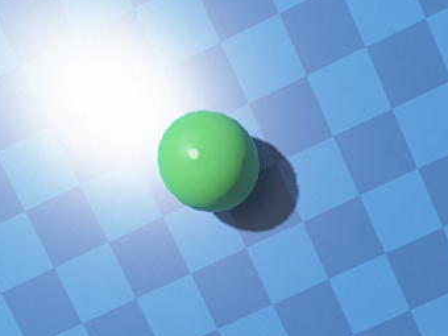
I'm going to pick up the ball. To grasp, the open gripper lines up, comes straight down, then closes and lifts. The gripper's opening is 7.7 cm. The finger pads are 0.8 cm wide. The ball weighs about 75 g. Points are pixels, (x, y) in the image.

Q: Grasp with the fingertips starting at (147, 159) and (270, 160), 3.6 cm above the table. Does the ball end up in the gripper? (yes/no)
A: yes
